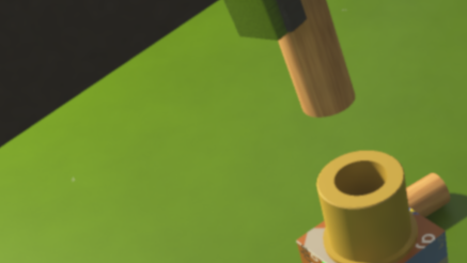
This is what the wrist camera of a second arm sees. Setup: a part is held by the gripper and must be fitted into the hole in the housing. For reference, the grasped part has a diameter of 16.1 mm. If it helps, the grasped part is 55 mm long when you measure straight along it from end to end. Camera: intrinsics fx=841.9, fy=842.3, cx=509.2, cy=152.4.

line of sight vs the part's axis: 59°
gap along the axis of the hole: 29 mm
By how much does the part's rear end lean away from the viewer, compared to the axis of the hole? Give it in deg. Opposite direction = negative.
4
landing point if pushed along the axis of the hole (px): (343, 174)
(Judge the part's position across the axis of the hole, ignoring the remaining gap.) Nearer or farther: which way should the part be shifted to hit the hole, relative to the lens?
Nearer
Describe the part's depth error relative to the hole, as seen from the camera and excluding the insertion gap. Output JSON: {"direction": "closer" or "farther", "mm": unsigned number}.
{"direction": "farther", "mm": 3}
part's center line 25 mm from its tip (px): (304, 28)
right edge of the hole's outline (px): (387, 172)
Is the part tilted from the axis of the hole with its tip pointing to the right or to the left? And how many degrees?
right, 6°
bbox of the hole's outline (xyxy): [333, 160, 387, 196]
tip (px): (329, 101)
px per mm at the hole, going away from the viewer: 2.1
